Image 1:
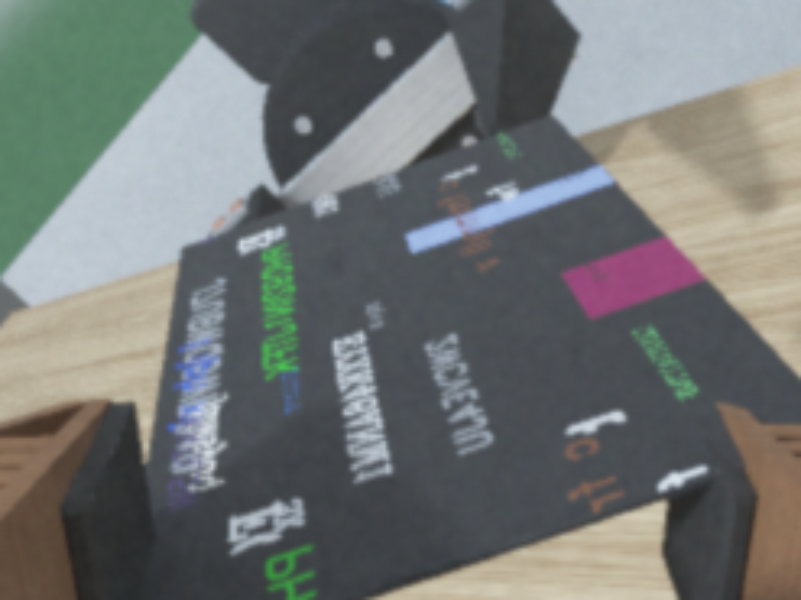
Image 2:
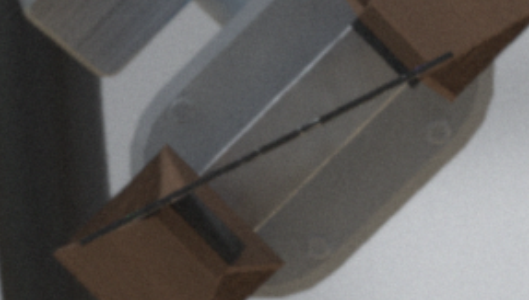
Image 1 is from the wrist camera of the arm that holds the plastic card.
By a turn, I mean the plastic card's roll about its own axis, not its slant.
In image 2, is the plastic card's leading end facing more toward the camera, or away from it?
Toward

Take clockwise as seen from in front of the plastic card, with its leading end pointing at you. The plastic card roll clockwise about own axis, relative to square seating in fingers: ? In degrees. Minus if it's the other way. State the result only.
+17

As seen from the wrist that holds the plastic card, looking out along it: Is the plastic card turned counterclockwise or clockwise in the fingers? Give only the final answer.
Counterclockwise
